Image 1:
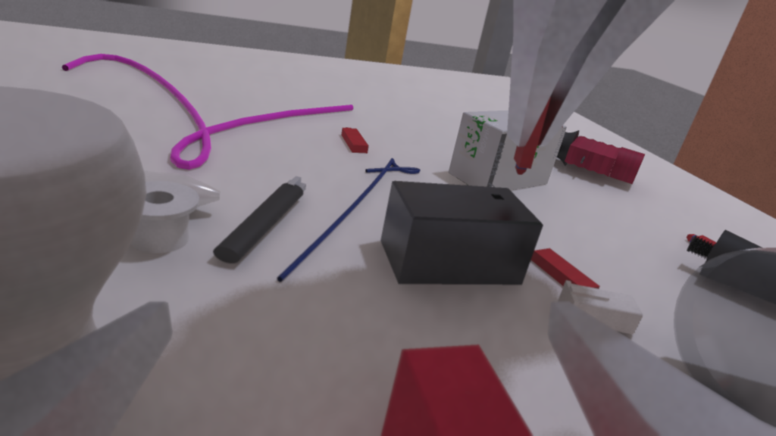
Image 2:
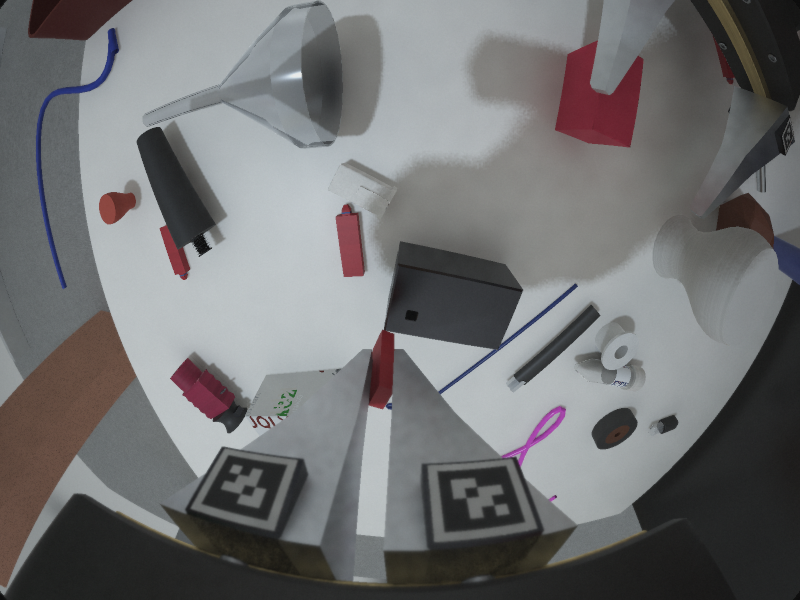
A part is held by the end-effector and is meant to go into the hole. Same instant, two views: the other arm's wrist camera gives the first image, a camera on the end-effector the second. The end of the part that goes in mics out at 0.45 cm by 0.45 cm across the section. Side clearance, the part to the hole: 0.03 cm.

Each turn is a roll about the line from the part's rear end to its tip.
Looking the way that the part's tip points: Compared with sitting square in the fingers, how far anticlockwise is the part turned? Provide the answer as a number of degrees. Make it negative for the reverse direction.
-23
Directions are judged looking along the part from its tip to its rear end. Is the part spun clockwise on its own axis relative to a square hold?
No
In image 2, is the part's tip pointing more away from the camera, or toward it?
Away
